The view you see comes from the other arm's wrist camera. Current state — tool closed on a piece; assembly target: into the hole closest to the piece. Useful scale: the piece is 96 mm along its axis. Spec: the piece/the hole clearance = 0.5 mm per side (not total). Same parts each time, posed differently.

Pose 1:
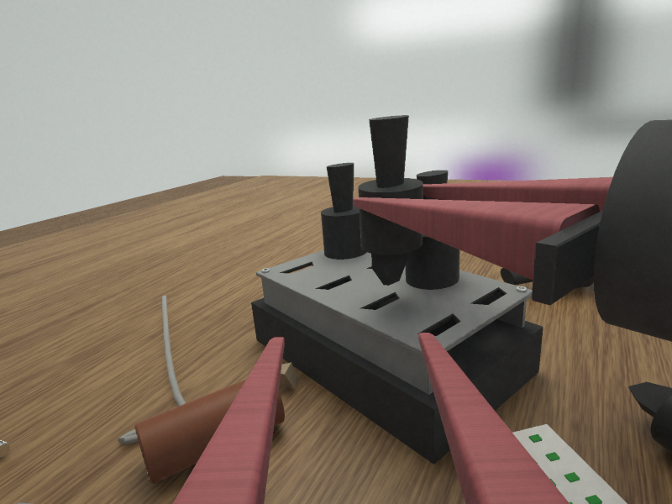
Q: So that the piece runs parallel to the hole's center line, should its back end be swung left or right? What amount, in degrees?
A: 0 deg

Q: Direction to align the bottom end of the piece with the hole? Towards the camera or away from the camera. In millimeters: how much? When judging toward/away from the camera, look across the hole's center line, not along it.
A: 4 mm towards

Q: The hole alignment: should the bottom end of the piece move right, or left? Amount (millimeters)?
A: 6 mm left

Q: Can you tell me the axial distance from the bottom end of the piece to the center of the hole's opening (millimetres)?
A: 11

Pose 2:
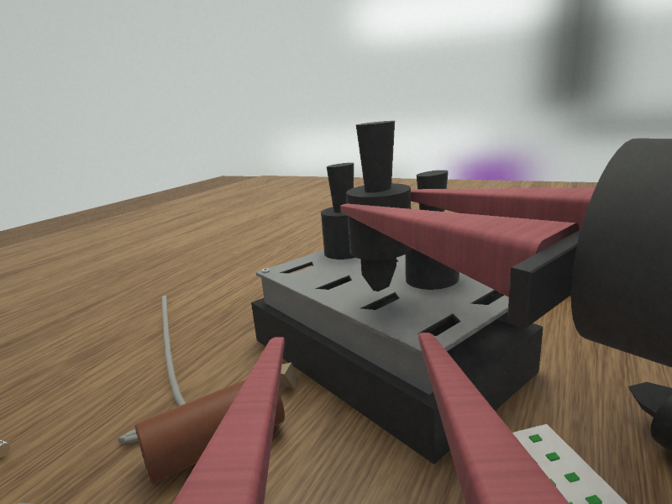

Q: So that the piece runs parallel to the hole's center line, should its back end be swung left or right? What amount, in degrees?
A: 0 deg

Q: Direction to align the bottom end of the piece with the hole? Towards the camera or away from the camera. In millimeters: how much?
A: 0 mm

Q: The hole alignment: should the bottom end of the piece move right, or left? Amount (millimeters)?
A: 0 mm

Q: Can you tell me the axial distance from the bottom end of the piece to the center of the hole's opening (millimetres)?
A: 9
